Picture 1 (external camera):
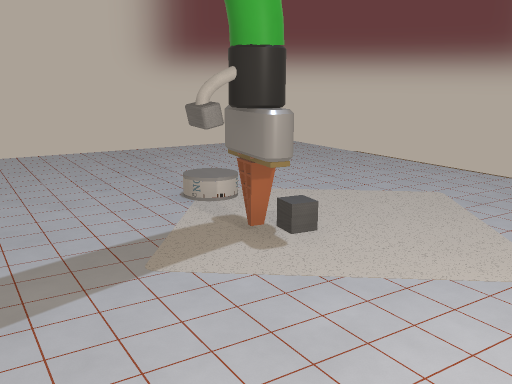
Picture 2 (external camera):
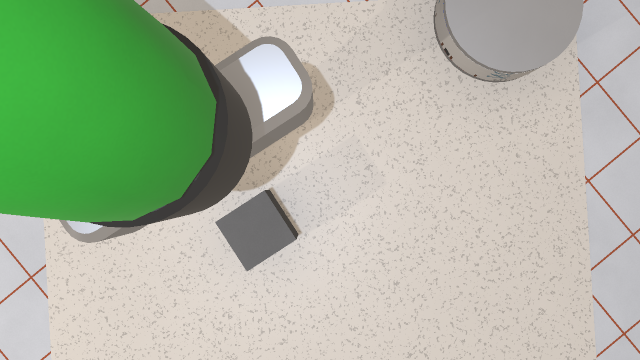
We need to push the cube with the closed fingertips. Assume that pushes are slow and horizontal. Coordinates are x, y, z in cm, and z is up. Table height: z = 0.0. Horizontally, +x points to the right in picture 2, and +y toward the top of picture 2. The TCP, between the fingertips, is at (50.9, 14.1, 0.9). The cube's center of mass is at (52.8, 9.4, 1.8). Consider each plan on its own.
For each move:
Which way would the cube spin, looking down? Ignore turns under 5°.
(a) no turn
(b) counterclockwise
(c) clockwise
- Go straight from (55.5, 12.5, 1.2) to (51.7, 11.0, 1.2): b
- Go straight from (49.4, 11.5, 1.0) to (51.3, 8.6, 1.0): b
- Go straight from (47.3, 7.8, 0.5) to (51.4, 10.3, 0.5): c
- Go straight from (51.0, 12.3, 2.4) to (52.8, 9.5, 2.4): a
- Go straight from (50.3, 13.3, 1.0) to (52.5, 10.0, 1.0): a
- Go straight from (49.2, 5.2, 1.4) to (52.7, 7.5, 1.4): b
